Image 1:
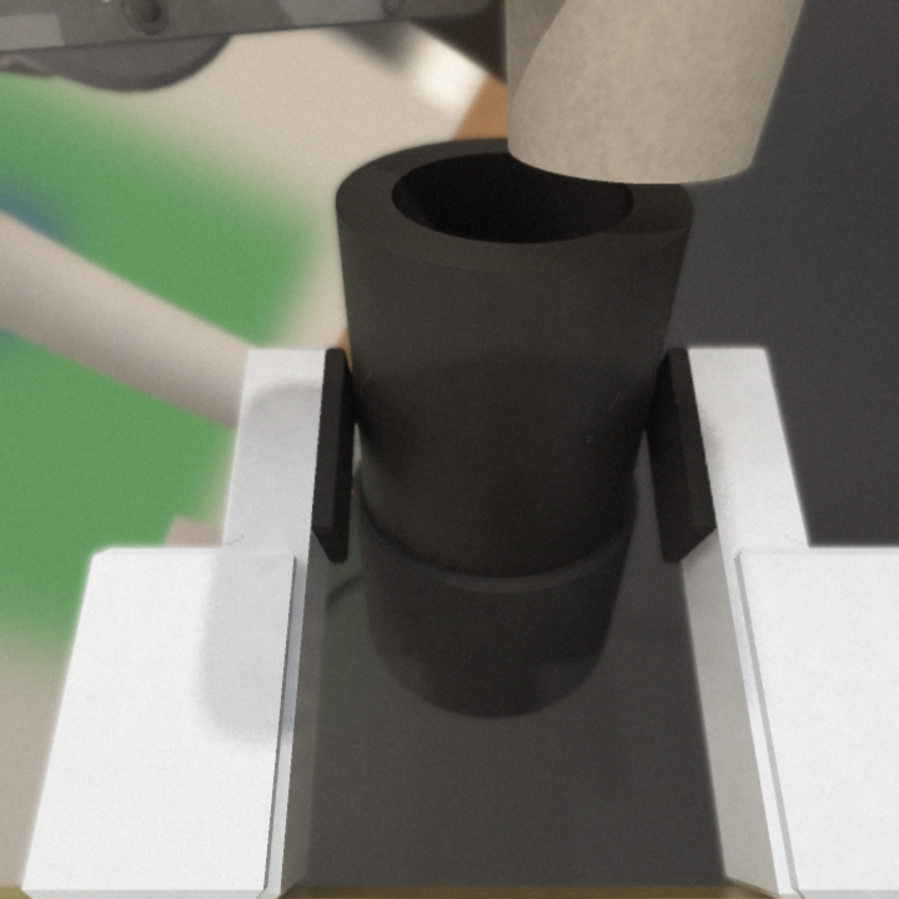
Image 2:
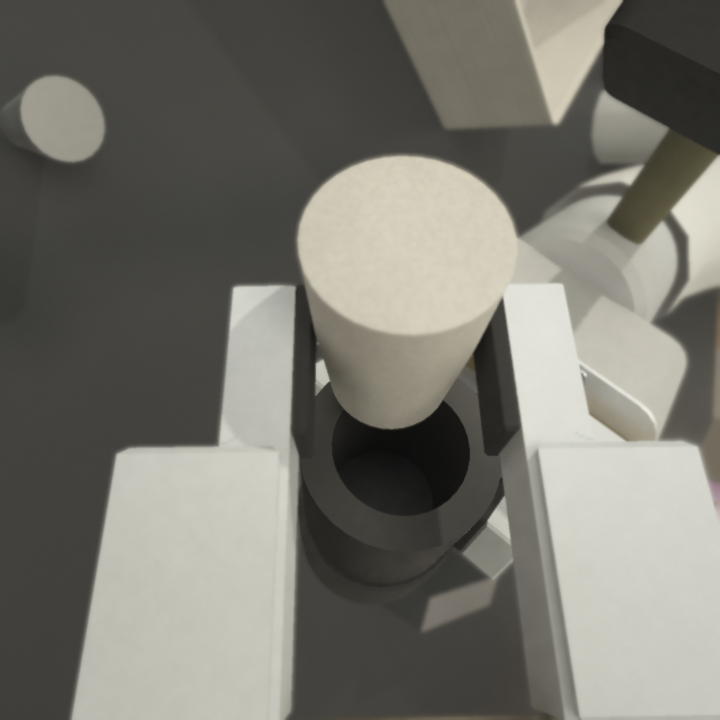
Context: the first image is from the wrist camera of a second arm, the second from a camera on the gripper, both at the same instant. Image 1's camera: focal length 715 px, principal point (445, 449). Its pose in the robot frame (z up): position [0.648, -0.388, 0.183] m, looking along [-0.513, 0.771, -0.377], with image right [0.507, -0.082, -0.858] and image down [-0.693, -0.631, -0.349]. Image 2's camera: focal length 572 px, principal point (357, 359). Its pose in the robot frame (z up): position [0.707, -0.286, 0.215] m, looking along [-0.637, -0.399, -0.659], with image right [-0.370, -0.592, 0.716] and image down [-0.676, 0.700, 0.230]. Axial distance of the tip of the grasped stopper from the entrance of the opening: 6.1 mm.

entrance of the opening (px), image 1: (511, 192)
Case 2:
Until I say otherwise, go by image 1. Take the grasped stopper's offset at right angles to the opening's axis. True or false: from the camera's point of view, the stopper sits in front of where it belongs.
True
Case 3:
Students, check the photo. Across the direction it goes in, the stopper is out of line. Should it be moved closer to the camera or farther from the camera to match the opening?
Farther
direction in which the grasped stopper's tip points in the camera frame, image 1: [0.00, 0.81, 0.59]
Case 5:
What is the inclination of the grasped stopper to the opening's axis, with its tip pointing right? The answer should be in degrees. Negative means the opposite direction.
0.5
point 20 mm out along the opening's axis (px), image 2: (419, 396)
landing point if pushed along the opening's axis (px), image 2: (385, 387)
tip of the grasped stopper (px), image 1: (626, 149)
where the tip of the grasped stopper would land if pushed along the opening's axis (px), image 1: (615, 219)
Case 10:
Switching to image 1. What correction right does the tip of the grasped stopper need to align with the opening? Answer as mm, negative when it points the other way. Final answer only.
-9.8
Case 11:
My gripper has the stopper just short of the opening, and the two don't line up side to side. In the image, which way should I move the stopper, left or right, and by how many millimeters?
Left, 9.8 mm
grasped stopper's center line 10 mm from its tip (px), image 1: (647, 11)
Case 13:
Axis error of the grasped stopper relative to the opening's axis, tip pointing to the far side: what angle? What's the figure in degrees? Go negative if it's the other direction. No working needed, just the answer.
-4.3
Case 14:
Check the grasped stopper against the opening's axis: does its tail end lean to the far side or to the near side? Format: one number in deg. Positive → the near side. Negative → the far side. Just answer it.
-4.3
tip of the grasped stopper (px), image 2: (389, 371)
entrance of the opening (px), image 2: (401, 446)
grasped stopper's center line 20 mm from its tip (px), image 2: (397, 311)
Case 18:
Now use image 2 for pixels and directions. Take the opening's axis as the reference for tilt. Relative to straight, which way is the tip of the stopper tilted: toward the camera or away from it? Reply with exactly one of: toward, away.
away
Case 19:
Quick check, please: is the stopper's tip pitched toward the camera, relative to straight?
No
